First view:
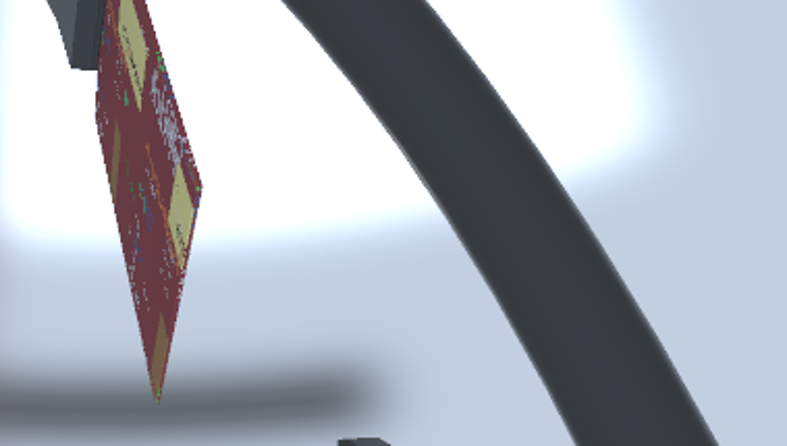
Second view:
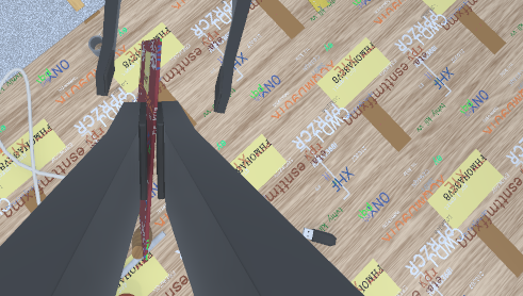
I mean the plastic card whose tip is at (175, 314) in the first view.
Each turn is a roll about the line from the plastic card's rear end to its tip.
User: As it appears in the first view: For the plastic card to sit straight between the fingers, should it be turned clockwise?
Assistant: Yes

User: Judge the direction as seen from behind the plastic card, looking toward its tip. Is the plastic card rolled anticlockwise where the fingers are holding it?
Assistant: No

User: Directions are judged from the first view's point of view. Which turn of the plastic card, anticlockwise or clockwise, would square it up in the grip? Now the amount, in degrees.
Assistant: 5° clockwise

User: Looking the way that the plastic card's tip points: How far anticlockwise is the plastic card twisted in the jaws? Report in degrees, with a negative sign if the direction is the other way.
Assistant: -5

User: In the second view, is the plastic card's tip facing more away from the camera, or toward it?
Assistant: Away
